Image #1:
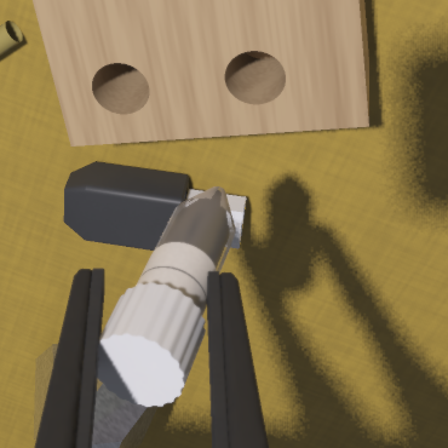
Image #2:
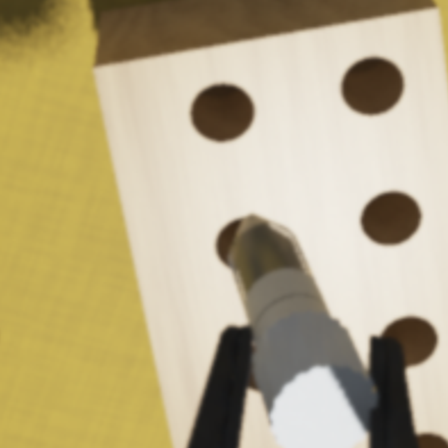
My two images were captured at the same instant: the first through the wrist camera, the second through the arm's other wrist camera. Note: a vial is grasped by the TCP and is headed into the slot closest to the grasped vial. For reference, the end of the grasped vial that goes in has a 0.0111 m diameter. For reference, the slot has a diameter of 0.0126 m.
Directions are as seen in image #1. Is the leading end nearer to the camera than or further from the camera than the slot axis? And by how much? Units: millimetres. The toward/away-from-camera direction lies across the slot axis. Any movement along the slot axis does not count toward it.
further, 1 mm
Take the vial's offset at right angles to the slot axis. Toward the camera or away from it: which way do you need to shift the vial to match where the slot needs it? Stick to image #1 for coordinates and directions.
Toward
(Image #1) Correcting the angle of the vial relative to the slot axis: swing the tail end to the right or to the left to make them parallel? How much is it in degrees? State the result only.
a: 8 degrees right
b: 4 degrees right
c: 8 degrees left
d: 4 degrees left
a
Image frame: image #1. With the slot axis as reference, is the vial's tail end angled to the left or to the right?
left
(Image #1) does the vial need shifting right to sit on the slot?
yes
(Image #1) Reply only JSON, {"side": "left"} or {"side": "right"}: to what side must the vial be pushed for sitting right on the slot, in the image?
{"side": "right"}
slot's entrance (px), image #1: (255, 78)
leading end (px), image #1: (218, 192)
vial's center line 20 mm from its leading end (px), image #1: (187, 261)
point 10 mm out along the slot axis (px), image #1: (250, 102)
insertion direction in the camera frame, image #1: [0.19, -0.57, 0.80]
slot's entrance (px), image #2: (222, 112)
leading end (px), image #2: (251, 220)
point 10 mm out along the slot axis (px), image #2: (224, 137)
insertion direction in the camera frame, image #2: [-0.09, -0.29, 0.95]
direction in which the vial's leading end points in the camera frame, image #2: [-0.22, -0.29, 0.93]
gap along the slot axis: 40 mm
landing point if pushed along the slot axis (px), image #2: (237, 108)
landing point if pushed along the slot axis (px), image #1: (241, 80)
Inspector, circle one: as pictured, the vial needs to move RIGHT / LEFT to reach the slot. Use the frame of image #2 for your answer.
Left
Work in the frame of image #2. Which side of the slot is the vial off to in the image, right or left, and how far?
Right, 3 mm
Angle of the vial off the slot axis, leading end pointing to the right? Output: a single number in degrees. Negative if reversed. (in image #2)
-8
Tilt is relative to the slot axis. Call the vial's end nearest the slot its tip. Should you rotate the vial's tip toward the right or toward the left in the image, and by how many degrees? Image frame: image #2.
Toward the right, 8°
